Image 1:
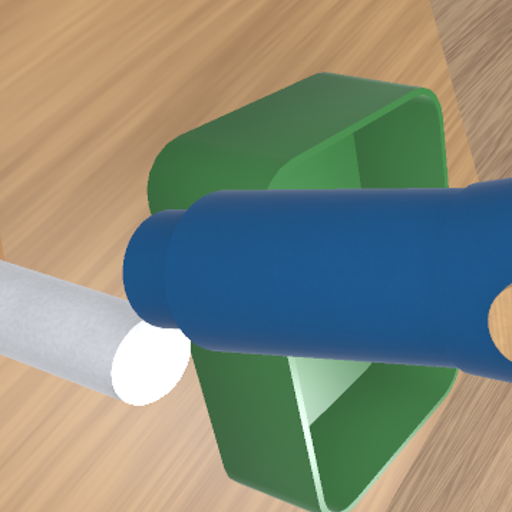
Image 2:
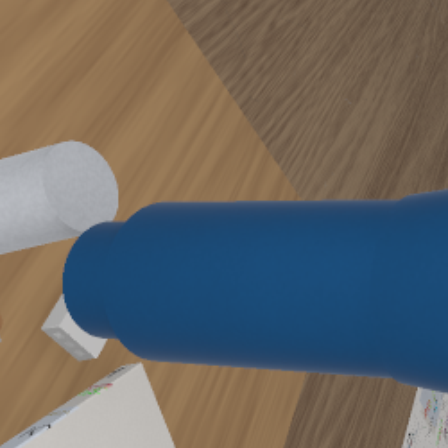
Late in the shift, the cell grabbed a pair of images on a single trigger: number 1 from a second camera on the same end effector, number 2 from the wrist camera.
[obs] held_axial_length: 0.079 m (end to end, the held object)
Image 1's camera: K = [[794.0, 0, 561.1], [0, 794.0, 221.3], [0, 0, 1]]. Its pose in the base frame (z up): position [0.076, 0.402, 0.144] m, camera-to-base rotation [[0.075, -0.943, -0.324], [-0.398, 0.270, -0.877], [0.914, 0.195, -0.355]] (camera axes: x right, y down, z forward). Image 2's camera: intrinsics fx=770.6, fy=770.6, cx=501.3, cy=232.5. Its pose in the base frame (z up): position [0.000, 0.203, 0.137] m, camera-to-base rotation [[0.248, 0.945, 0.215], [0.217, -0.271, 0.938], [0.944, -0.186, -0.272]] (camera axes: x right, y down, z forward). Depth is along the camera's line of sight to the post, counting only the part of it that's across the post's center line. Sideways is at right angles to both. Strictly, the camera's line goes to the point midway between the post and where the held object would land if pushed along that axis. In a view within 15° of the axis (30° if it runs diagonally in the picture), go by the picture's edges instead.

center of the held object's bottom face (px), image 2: [111, 279]
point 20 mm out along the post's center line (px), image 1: [241, 390]
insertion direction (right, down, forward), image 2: [-0.94, 0.19, 0.27]
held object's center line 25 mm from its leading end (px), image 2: [231, 283]
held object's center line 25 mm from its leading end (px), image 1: [293, 272]
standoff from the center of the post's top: 2.0 mm
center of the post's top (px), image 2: [82, 186]
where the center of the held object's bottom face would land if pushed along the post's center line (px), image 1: [162, 266]
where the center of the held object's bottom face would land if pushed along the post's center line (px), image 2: [101, 281]
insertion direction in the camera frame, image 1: [-0.91, -0.19, 0.36]

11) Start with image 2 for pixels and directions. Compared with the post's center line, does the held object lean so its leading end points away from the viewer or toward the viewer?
away

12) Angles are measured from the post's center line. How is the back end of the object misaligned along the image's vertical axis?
Tilted down

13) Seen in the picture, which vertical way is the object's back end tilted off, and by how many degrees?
Down, 10°
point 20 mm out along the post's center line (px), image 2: [178, 162]
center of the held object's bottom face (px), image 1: [171, 268]
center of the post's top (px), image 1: [153, 359]

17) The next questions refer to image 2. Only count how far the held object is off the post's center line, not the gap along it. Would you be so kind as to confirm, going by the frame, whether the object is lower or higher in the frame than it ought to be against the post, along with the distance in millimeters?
Lower, 16.6 mm

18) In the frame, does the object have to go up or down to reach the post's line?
It has to go up in the frame.

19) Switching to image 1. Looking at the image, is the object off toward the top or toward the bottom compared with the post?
It's off toward the top of the image.
